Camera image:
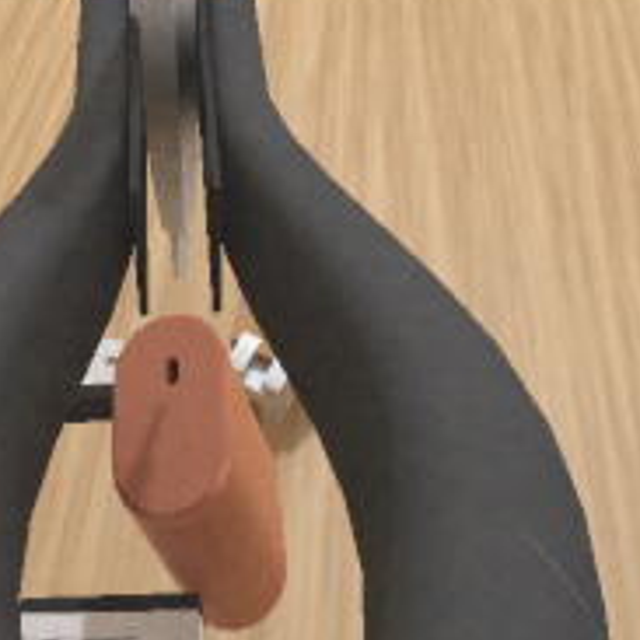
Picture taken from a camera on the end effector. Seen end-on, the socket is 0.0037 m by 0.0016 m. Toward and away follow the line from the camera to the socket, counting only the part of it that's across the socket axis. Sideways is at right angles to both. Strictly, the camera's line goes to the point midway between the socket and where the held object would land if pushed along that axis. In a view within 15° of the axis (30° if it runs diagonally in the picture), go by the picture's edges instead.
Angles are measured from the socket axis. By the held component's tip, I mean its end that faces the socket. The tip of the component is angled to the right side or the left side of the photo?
It is angled to the left side.
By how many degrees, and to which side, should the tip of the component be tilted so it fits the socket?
11° to the right
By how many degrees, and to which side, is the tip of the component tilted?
11° to the left
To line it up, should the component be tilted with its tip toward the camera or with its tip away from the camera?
Tilt it 5° with its tip toward the camera.
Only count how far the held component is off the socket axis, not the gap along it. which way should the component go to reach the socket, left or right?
left
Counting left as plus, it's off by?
-6 mm
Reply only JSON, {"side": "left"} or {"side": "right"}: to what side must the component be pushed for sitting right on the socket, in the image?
{"side": "left"}
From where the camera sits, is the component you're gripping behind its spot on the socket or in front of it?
Behind
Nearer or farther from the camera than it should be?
farther
